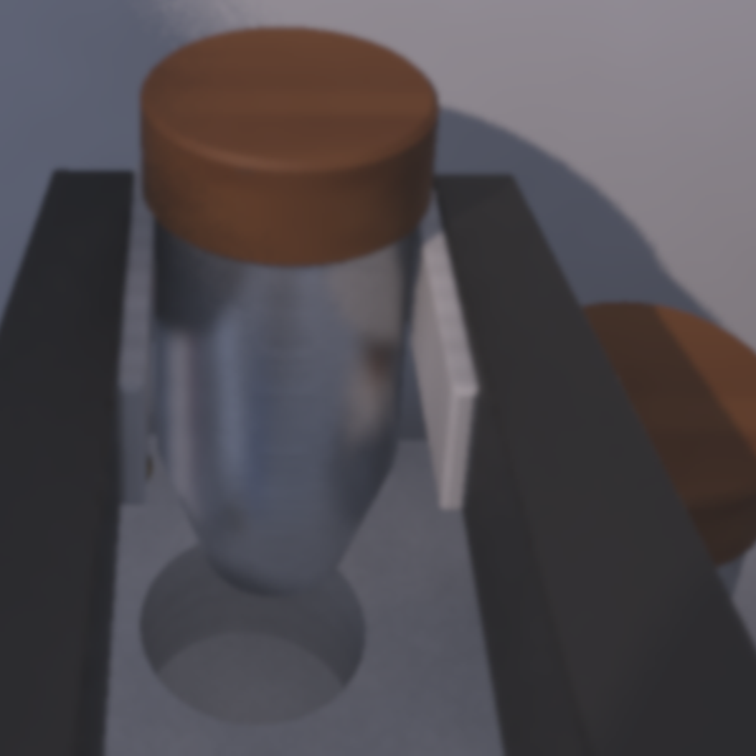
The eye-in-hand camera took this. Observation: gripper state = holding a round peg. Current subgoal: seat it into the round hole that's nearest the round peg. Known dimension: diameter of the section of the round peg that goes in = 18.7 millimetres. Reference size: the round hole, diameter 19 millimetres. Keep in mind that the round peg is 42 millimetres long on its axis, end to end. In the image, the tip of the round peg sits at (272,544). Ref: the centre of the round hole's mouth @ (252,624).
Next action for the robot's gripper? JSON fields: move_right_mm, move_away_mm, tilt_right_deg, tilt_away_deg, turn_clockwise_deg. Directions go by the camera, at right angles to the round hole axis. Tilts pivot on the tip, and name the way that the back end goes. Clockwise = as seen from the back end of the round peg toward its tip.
{"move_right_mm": -1.3, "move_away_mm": -0.8, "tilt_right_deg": 1, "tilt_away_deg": -7, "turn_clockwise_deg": 0}

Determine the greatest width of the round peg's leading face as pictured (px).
140 px

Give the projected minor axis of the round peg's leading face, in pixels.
99 px

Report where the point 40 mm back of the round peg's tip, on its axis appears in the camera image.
(288,111)

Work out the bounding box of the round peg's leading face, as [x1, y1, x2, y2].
[203, 497, 342, 596]

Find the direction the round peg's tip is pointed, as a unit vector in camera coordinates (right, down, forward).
[0.00, 0.89, 0.46]

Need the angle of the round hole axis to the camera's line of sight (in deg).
37°

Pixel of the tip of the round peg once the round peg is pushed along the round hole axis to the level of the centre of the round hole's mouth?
(268,616)

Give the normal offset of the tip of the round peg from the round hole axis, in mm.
2 mm
